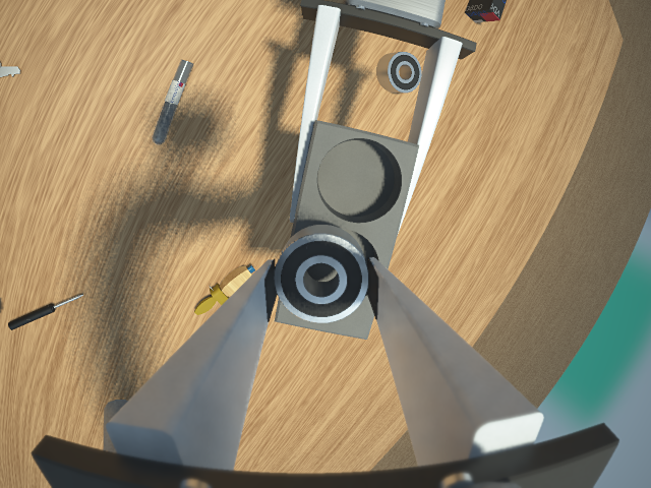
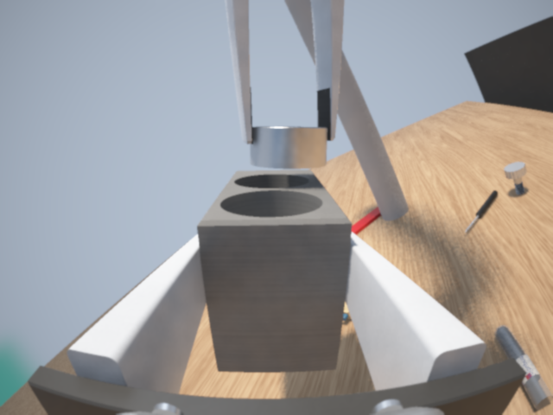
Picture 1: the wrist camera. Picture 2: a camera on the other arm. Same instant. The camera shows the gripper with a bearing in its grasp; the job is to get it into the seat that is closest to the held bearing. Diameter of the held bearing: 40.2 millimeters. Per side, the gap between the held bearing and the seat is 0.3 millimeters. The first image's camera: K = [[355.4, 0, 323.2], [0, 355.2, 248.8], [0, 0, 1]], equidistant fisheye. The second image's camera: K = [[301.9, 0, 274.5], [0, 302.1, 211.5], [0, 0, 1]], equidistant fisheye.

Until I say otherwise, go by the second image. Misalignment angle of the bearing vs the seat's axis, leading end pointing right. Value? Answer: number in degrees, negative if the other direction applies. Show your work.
Leading end at (288, 163)
10 mm back along its center line: (288, 144)
If it were straight, that would be at (288, 144)
The difference has a component of 0.3 px right
At about 1.91 px/mm, that's 0.3 / 1.91 = 0.2 mm
Its back end leans asin(0.2 / 10) = 1° that way, so its leading end points left
=> -1
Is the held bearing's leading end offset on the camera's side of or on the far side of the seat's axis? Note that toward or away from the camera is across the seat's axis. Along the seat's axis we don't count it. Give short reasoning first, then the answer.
The second image: leading end at (288, 163), seat at (271, 180)
The first image: leading end at (322, 266), seat at (338, 268)
Let g be the gap along the axis, d the offset away from the second image's camera, and s the offset to the right in the second image
s ≈ 8.9 mm
In the second image it looks 8.9 mm out along the axis: 0.98 g + 0.19 d - 0.01 s = 8.9
In the first image it looks -2.0 mm out along the axis: 0.31 g + 0.89 d - 0.34 s = -2.0
Solving: g = 9.6 mm, d = -2.2 mm
=> camera's side
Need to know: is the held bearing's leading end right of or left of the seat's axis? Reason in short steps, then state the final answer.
Leading end at (288, 163), seat at (271, 180)
Gap along the axis ≈ 9.5 mm
Pushed straight in, it lands at (288, 180)
Its miss has a component of 16.5 px right
Scale that way ≈ 1.86 px/mm
Offset = 16.5 / 1.86 = 8.9 mm
=> right
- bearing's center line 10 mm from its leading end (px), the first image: (321, 273)
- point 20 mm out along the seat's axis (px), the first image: (340, 282)
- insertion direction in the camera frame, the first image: [0.01, -0.25, 0.97]
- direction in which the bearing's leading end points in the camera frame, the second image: [0.00, 0.96, 0.29]
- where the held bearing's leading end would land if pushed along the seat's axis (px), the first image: (322, 260)
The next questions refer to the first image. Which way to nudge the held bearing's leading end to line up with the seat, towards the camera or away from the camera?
away
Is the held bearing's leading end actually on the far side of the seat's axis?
no
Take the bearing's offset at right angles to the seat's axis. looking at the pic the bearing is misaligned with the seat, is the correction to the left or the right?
to the right
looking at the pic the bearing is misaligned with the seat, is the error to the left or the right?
to the left
